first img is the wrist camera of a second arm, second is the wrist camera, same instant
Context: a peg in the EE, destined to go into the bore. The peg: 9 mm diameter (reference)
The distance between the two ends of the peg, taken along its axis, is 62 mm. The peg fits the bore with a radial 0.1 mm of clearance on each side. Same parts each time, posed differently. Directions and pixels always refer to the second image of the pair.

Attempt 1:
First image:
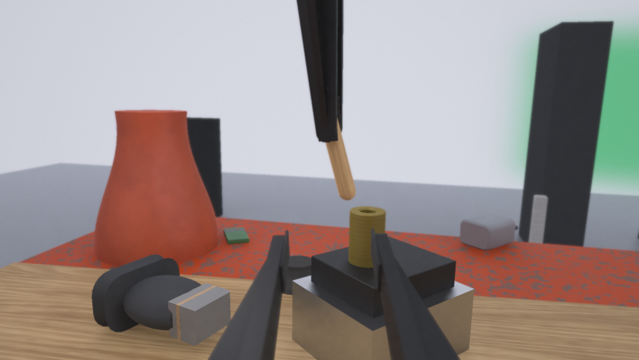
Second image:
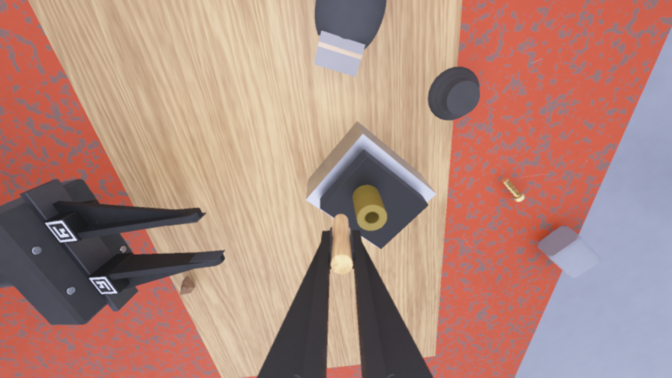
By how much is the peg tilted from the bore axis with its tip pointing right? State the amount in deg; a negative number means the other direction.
0
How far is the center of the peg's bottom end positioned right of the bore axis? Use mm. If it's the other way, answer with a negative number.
-19.8

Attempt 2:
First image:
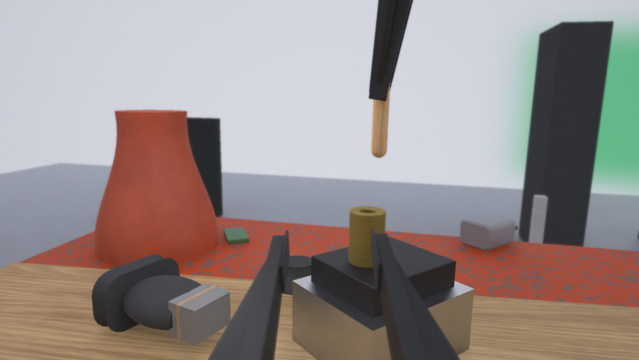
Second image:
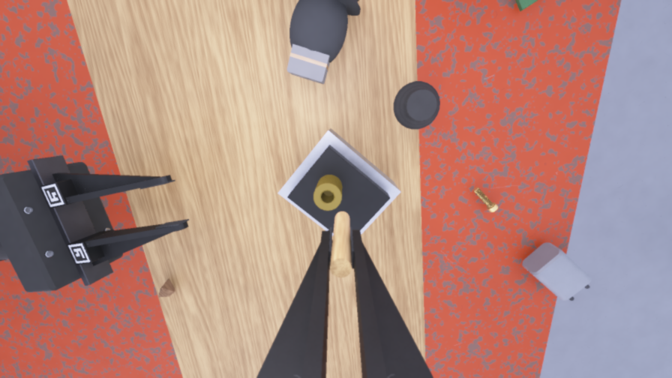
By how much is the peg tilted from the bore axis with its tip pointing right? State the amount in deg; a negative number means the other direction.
0
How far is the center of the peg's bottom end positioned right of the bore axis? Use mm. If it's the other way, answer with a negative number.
11.3
